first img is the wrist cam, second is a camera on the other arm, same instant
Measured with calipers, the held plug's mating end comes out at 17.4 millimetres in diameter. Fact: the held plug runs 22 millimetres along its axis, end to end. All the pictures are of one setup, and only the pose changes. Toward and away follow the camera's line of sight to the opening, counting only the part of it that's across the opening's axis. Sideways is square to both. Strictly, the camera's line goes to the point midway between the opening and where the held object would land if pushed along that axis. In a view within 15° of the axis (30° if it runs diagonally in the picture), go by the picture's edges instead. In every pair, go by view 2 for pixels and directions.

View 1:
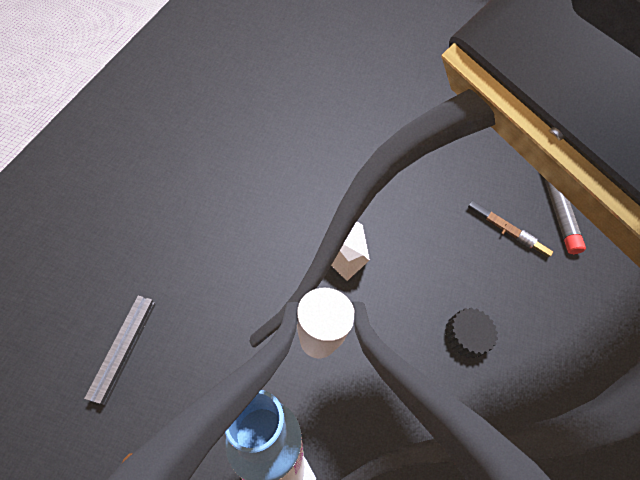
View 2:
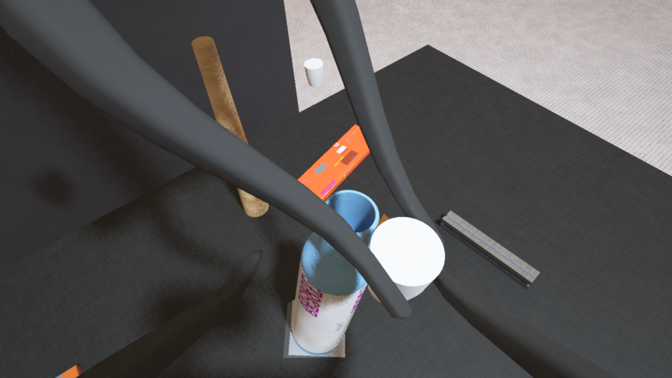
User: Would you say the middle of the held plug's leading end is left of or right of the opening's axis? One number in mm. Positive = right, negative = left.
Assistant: 19.9
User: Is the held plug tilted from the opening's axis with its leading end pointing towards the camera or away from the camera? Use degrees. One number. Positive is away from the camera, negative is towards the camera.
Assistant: 5.9
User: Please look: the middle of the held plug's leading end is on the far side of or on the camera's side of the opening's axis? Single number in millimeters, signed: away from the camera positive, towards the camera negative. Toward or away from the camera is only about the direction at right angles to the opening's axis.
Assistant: -27.1

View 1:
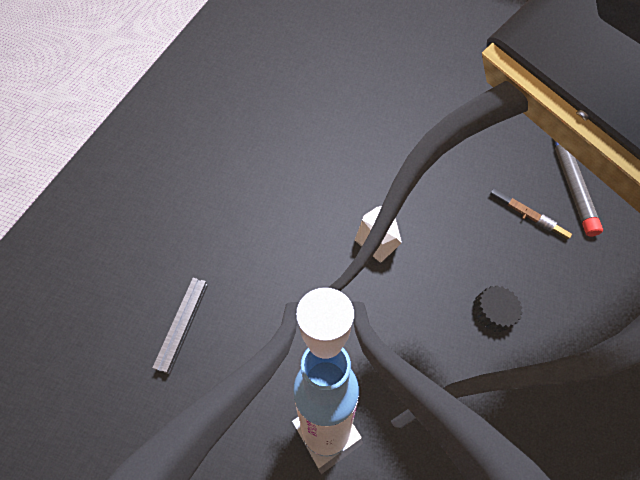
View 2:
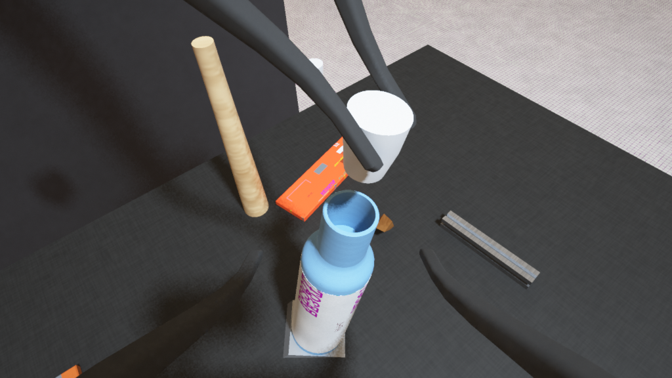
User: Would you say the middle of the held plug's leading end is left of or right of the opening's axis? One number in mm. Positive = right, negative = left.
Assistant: 0.0
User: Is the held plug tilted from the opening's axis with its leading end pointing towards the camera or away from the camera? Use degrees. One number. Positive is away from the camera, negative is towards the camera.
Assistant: 0.0
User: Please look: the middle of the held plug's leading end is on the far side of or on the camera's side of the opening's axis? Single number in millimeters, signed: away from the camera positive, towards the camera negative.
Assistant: 0.0

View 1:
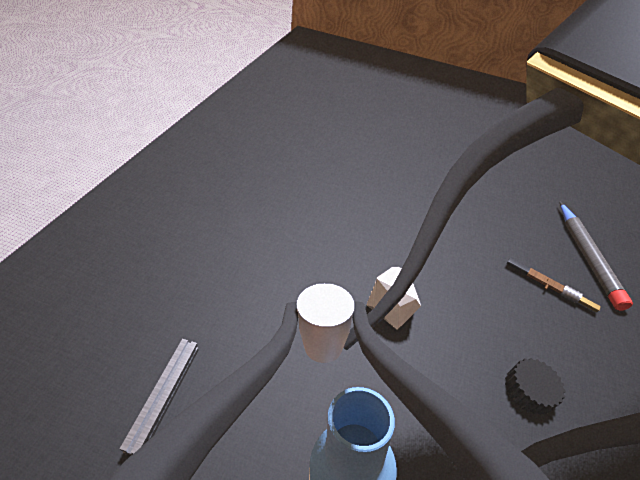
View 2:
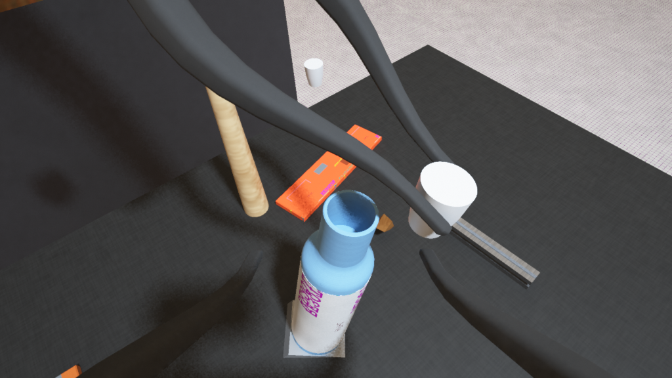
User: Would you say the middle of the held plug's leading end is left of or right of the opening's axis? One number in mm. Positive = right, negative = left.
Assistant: 26.4
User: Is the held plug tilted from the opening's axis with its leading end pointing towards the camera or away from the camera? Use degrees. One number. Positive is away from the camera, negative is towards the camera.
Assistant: 0.0

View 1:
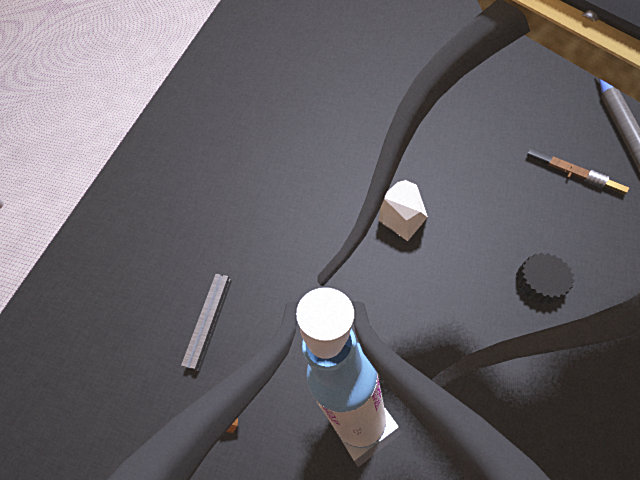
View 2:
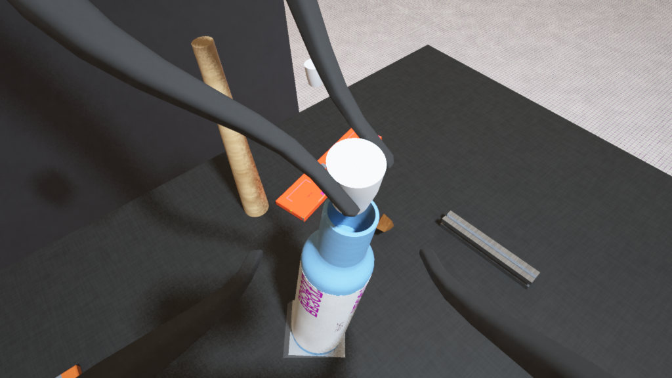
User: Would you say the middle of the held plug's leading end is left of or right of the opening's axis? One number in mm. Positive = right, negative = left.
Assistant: -1.6
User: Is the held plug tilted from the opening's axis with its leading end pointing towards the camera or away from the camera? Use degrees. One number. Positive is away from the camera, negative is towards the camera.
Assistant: 9.0
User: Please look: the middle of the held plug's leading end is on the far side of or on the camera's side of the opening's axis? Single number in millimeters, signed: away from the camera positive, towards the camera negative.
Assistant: 0.6

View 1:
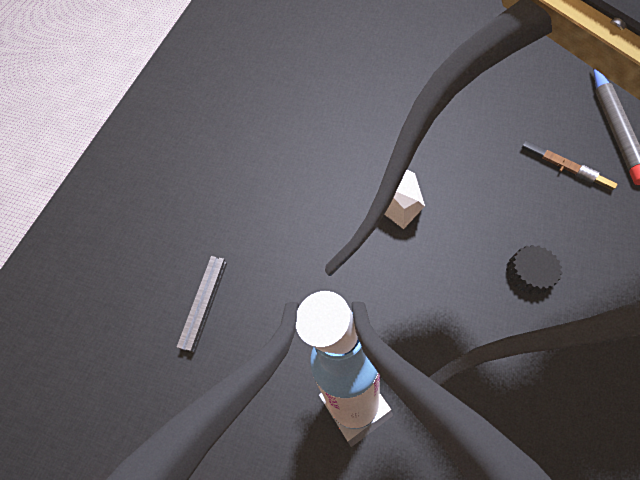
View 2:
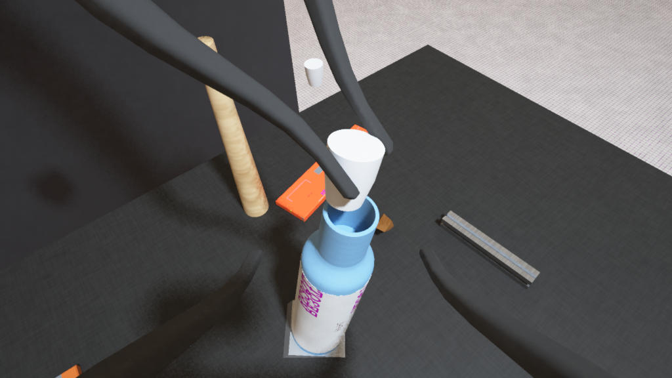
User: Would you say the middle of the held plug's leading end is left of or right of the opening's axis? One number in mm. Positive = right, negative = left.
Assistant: -3.8
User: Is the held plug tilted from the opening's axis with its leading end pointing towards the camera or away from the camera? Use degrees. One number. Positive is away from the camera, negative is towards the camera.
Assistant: -11.6
